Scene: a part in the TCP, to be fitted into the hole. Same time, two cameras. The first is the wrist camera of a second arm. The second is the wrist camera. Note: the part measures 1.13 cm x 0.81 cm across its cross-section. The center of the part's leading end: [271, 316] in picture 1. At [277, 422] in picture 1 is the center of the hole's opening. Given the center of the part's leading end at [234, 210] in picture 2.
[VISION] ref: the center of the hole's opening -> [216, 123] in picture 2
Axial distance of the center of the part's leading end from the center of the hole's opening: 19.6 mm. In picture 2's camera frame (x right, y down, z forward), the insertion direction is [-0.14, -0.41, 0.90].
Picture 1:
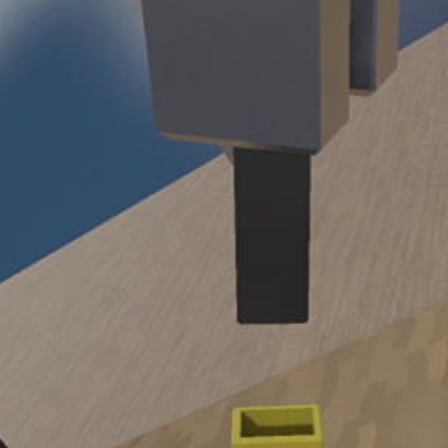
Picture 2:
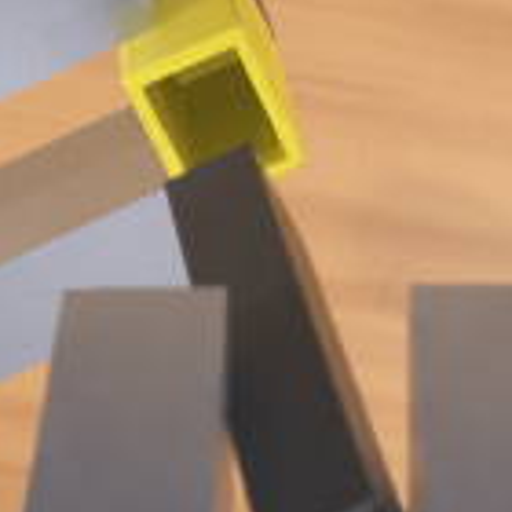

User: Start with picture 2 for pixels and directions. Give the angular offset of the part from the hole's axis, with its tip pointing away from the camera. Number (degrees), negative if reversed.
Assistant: -1.1

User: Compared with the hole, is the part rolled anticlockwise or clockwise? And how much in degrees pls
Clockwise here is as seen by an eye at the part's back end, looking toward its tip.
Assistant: anticlockwise, 1.7°

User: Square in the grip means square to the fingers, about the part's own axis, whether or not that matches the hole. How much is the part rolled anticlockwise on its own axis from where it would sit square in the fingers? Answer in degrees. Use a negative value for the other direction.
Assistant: 24.3

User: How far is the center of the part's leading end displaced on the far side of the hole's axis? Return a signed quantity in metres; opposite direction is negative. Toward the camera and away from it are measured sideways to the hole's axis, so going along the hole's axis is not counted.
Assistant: -0.0003
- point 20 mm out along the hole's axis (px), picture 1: [273, 315]
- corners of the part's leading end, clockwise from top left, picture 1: [240, 309], [300, 309], [303, 323], [241, 324]
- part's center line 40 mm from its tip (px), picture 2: [311, 454]
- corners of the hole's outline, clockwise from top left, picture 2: [141, 87], [234, 45], [289, 158], [198, 198]
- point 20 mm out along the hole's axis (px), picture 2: [233, 215]
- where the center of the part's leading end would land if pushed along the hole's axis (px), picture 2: [217, 120]
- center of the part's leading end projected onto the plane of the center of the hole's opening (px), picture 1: [275, 421]
